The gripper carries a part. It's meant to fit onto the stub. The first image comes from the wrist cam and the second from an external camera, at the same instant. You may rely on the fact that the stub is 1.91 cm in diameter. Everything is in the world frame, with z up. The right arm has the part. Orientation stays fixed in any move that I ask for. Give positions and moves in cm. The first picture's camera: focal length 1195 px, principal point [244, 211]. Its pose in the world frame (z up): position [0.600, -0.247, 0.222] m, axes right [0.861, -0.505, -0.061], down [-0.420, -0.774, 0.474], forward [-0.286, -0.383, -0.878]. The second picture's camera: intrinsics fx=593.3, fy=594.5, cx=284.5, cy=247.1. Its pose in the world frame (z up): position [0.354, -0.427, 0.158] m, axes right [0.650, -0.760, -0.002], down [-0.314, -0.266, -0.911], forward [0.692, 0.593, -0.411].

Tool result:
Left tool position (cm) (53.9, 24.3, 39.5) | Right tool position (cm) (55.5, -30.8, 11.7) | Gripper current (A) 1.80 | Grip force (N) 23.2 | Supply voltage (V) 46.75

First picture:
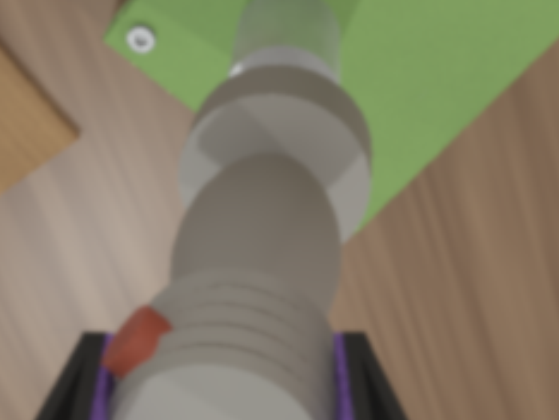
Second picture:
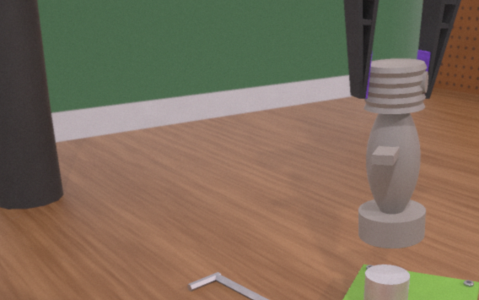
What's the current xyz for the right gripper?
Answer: (55.5, -30.8, 11.7)
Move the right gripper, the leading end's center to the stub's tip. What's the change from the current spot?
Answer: (0.0, 0.0, -1.9)
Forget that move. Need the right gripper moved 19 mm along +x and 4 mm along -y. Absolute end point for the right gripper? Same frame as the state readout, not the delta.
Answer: (57.4, -31.2, 11.7)
